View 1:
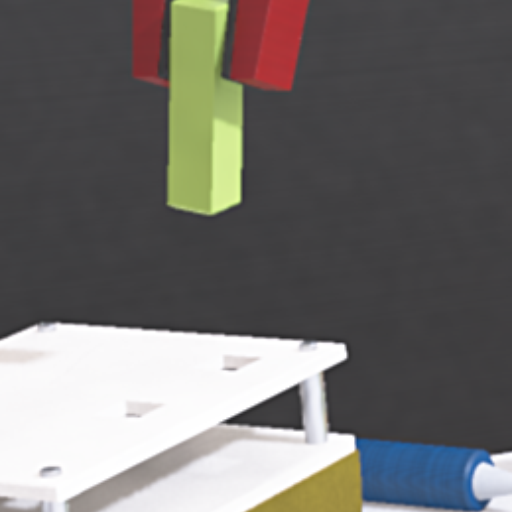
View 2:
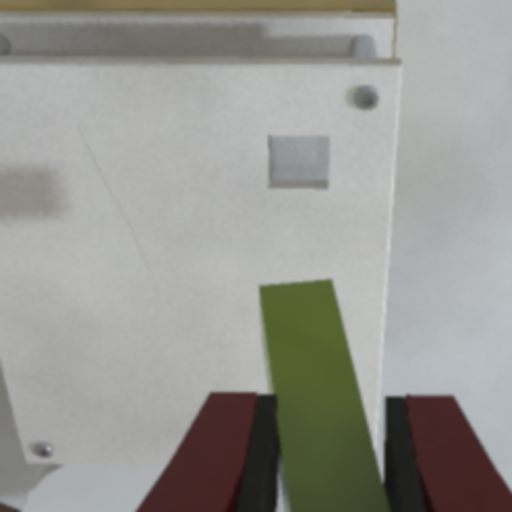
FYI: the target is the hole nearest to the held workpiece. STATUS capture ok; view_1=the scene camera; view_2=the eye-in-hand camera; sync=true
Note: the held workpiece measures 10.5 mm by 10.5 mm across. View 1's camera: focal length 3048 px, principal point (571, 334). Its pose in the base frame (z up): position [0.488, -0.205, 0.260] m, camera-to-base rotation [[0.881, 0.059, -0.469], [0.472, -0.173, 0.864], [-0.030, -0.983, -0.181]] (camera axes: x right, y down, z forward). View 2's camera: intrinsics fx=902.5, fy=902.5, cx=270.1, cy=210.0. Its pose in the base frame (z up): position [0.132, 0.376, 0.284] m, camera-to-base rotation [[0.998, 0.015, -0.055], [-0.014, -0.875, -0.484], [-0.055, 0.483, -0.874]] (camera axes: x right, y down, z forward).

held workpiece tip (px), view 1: (204, 205)
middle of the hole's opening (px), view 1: (228, 362)
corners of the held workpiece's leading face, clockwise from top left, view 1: (172, 206), (197, 195), (236, 204), (210, 215)
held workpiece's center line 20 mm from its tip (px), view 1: (206, 110)
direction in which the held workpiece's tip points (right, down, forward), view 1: [-0.06, 0.94, 0.33]
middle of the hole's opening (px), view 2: (298, 162)
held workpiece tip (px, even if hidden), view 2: (295, 307)
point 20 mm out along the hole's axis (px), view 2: (294, 228)
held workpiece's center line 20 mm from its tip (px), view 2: (314, 410)
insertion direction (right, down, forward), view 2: [0.05, -0.56, 0.83]
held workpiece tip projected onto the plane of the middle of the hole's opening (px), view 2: (301, 181)
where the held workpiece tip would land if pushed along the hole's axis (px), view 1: (221, 367)
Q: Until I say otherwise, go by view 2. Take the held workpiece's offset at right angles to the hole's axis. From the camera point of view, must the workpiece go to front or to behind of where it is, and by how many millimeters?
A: To front, 4 mm
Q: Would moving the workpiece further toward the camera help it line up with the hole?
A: Yes
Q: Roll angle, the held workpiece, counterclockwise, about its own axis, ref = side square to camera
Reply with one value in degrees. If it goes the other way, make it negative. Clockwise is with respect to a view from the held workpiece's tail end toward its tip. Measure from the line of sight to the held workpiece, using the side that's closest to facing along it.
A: -7
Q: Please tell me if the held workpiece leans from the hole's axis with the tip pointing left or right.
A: left
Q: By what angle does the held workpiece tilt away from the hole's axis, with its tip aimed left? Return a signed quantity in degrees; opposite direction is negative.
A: 9
